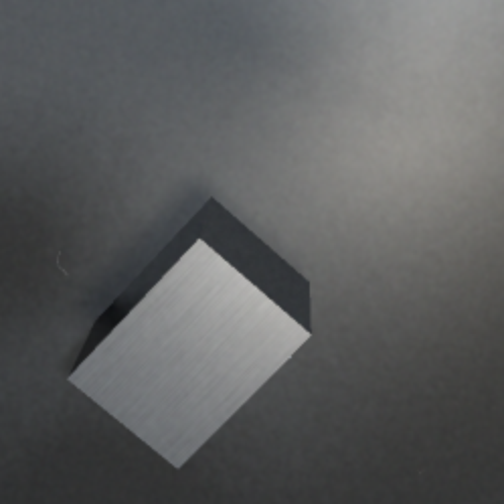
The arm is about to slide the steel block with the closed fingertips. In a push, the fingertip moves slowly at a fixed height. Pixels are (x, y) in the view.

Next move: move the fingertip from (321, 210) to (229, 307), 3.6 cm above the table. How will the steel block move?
It slides along with almost no turn.
